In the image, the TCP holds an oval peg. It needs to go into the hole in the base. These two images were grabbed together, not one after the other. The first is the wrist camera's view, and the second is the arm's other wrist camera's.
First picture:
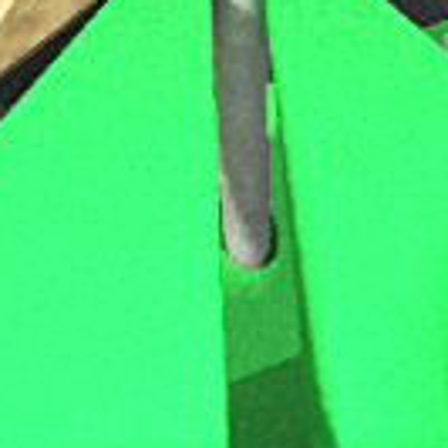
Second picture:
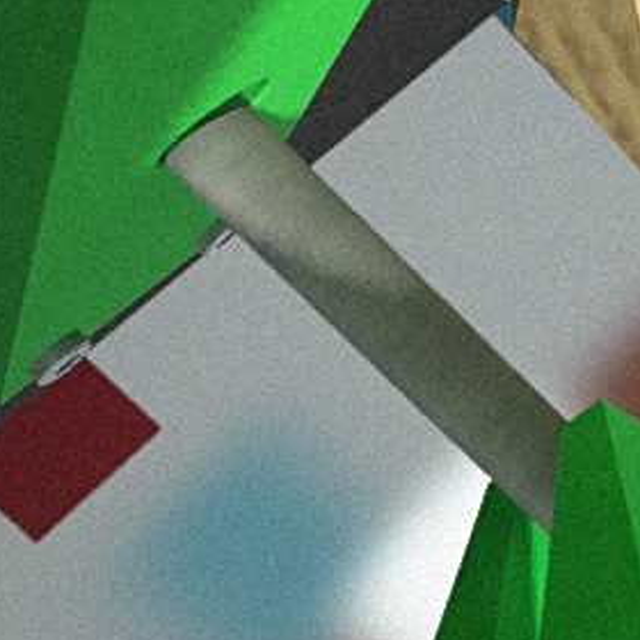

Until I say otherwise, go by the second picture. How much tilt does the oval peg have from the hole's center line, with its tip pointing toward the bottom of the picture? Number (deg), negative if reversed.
+0.3
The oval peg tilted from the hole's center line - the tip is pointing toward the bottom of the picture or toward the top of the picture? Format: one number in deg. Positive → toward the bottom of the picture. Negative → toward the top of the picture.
+0.3
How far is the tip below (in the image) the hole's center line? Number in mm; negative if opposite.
+1.1
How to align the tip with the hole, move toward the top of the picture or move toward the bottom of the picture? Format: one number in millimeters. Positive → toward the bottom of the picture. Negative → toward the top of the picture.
-1.1
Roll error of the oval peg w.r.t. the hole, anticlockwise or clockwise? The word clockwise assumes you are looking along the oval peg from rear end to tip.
clockwise
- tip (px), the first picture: (246, 231)
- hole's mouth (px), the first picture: (242, 221)
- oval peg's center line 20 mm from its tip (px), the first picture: (242, 118)
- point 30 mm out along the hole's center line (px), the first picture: (235, 45)
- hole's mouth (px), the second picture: (217, 122)
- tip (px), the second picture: (206, 132)
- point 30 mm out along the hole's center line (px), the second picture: (497, 398)
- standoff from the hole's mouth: 0.2 mm
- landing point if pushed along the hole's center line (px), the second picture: (204, 130)
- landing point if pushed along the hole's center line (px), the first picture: (246, 232)
